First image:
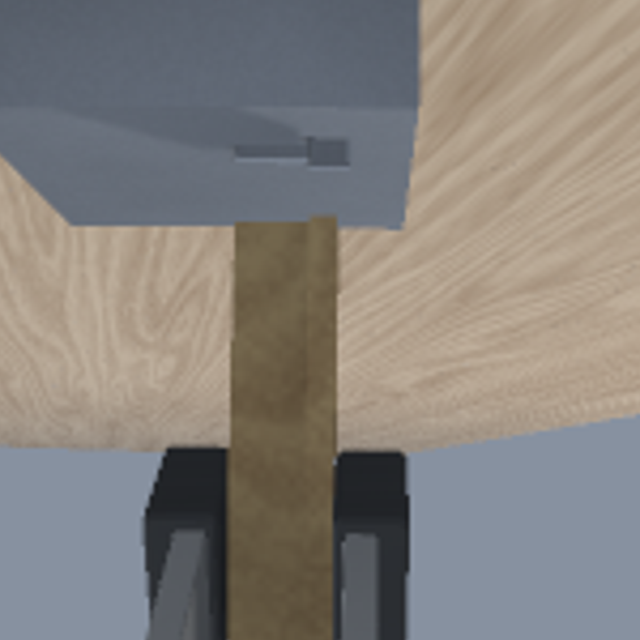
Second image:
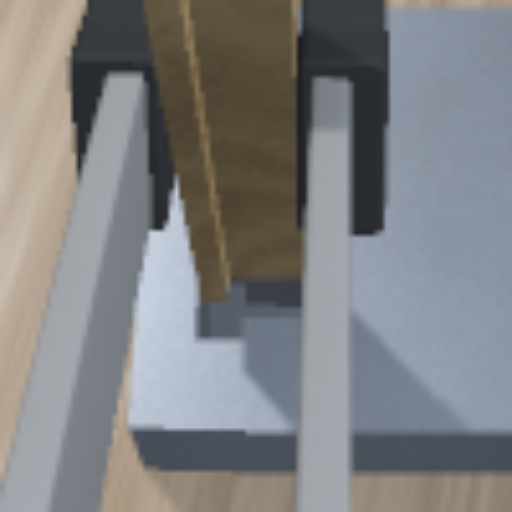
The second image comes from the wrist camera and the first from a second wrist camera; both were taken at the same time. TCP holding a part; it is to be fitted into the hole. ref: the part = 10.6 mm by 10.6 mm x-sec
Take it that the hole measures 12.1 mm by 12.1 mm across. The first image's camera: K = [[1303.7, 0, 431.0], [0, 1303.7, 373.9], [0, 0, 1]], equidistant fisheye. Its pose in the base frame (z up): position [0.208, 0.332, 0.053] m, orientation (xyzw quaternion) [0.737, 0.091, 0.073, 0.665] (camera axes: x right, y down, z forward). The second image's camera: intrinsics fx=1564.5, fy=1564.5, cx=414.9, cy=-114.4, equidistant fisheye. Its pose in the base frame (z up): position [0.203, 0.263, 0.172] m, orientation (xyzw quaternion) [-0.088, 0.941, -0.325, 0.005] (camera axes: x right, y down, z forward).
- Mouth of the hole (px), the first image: [291, 154]
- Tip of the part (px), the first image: [287, 227]
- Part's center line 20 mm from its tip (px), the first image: [283, 418]
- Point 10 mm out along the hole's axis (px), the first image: [287, 246]
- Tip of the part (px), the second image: [254, 255]
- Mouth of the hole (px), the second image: [256, 286]
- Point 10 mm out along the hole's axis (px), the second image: [252, 248]
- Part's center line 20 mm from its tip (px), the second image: [244, 167]
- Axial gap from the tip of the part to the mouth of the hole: 7.9 mm
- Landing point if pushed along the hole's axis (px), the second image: [257, 285]
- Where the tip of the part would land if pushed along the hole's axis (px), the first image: [290, 154]

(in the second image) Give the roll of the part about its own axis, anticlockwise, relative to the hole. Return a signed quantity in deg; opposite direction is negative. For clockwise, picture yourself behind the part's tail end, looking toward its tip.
0.0
